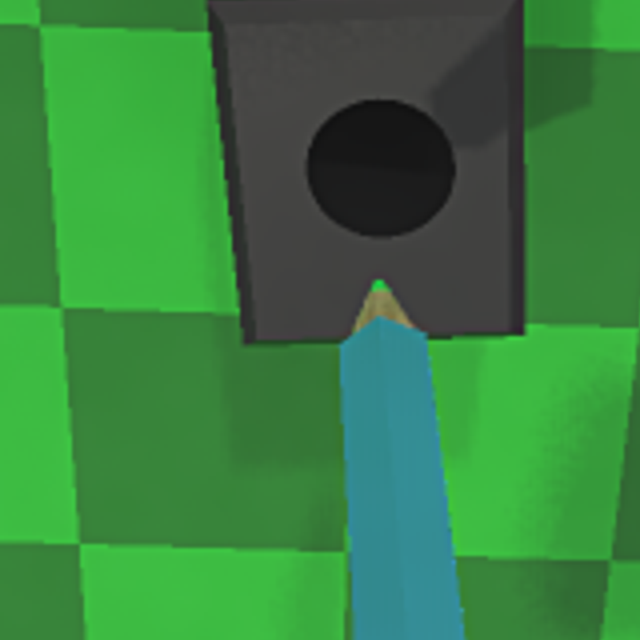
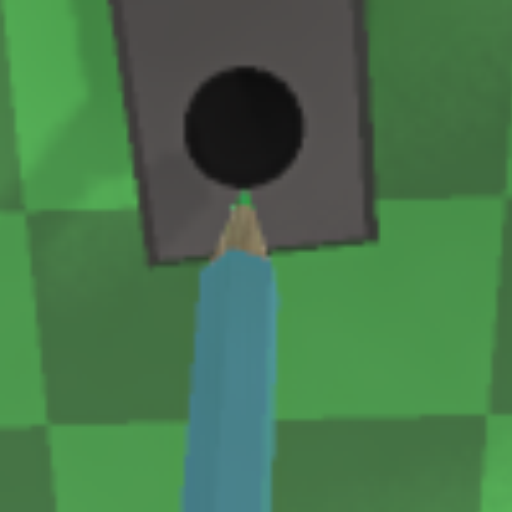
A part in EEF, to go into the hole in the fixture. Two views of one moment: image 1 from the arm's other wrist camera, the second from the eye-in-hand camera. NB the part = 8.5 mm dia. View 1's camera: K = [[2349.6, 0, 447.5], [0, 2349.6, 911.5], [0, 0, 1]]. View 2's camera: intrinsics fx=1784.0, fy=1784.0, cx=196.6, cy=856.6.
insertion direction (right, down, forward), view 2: [0.02, -0.68, 0.73]
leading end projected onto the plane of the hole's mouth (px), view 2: (244, 125)
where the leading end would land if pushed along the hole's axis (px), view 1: (379, 174)
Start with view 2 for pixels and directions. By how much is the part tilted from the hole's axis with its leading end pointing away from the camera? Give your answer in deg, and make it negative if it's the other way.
-8
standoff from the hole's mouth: 20 mm
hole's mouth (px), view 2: (243, 129)
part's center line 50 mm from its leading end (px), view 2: (227, 490)
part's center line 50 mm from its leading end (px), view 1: (403, 552)
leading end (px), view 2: (244, 194)
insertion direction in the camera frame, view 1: [-0.02, -0.71, 0.70]
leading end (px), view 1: (378, 284)
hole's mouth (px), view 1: (380, 169)
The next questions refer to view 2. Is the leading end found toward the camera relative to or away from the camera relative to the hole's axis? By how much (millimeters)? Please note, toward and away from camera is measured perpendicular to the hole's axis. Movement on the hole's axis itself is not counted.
0 mm
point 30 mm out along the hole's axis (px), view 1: (379, 338)
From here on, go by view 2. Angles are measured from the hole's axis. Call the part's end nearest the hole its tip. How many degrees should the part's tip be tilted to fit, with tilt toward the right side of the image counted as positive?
-2°
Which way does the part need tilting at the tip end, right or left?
Left
